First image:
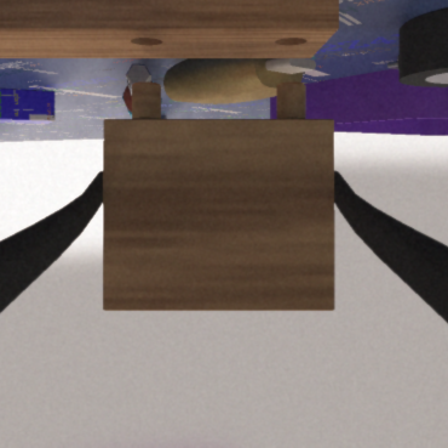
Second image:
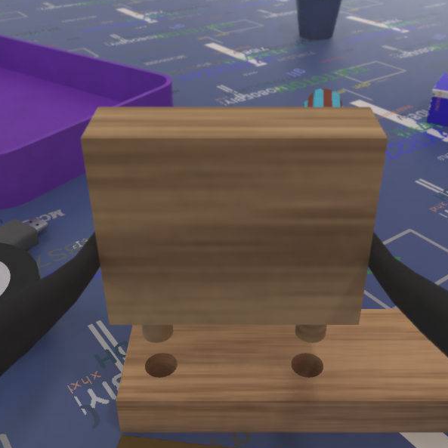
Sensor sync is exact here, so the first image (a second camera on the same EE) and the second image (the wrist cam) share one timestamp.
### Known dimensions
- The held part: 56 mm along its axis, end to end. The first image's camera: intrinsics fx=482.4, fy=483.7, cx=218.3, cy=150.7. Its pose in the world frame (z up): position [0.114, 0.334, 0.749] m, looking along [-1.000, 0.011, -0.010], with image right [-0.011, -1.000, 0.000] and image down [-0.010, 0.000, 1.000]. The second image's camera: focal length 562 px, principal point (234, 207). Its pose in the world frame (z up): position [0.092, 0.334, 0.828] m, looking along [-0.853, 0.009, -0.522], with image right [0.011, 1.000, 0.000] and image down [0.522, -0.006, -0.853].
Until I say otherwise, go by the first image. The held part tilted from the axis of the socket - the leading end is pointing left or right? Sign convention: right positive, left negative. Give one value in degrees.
0
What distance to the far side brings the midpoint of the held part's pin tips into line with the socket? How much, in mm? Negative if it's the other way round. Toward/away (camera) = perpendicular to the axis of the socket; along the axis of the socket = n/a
0.0
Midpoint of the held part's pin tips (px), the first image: (218, 83)
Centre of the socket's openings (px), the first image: (218, 41)
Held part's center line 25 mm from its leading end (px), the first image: (218, 181)
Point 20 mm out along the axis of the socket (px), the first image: (218, 119)
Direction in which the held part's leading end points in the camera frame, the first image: [0.00, -1.00, 0.01]
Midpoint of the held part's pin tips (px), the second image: (234, 333)
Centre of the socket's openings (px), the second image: (234, 364)
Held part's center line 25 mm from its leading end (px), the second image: (234, 249)
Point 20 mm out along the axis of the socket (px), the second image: (234, 304)
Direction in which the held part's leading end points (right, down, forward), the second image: [0.00, 0.85, 0.52]
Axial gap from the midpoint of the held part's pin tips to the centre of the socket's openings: 10.8 mm
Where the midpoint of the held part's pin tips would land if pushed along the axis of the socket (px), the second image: (234, 364)
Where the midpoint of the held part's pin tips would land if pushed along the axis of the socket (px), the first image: (218, 41)
